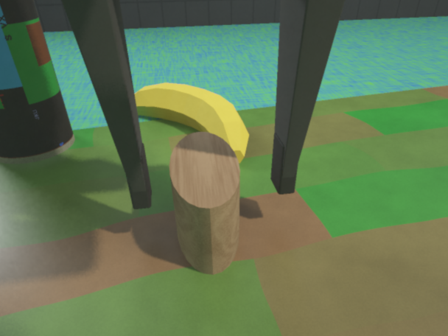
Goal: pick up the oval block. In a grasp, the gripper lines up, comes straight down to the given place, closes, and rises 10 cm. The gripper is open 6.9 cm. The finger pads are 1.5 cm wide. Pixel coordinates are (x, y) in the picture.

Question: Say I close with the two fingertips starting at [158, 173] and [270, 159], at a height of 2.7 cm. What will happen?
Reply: It's held firmly, and lifts cleanly.
